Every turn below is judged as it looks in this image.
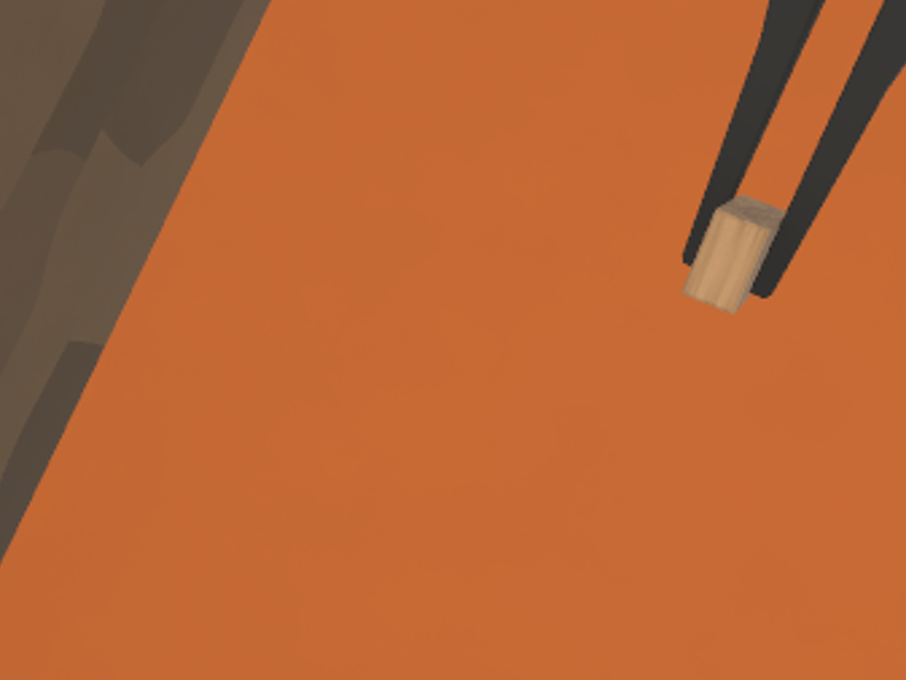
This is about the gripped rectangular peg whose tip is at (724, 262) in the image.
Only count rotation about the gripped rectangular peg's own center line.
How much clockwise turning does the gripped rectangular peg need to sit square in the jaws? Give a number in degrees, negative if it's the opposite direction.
+2
